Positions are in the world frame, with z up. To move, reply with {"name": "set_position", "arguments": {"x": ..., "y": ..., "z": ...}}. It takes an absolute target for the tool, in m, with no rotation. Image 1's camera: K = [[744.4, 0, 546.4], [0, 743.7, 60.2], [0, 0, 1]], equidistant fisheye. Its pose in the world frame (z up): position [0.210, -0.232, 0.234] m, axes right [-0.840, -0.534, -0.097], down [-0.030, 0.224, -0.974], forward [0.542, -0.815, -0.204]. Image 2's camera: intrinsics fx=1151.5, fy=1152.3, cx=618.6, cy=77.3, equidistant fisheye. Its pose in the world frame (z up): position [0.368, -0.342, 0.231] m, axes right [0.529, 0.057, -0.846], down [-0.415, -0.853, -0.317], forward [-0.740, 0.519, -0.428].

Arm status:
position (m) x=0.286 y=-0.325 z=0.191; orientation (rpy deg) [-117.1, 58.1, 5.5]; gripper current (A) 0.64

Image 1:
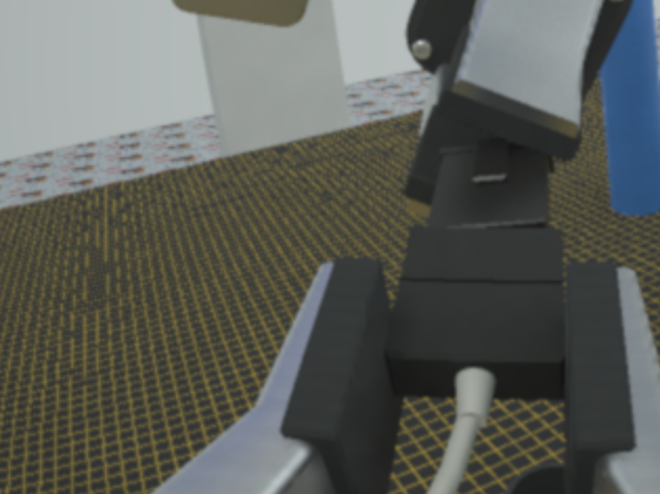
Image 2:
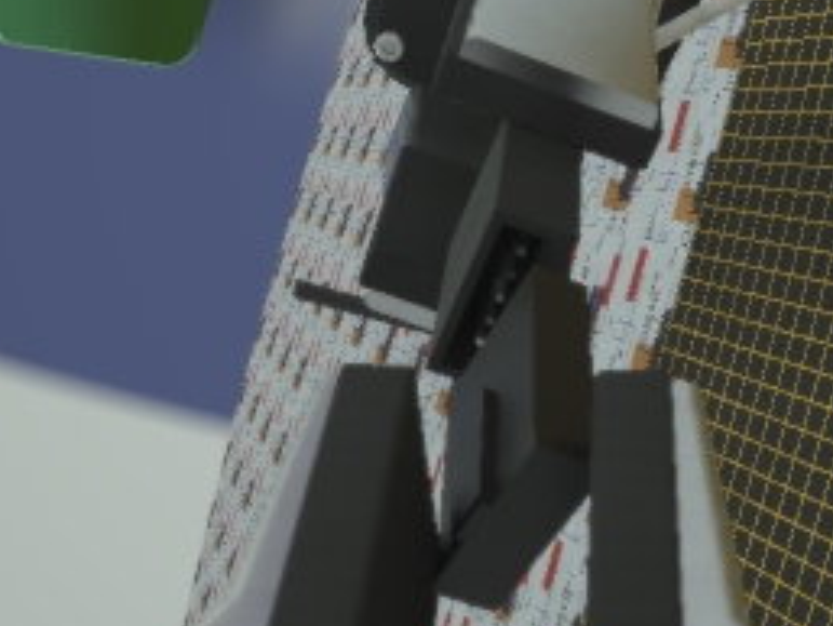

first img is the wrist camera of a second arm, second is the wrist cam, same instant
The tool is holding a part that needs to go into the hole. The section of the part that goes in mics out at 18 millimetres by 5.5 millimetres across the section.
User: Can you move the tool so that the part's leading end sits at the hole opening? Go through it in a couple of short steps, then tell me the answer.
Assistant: Now at x=0.286 y=-0.325 z=0.191
Move by x=-0.003 y=0.004 z=0.001
x: 0.286 - 0.003 = 0.283
y: -0.325 + 0.004 = -0.321
z: 0.191 + 0.001 = 0.192
Final answer: {"name": "set_position", "arguments": {"x": 0.283, "y": -0.321, "z": 0.192}}
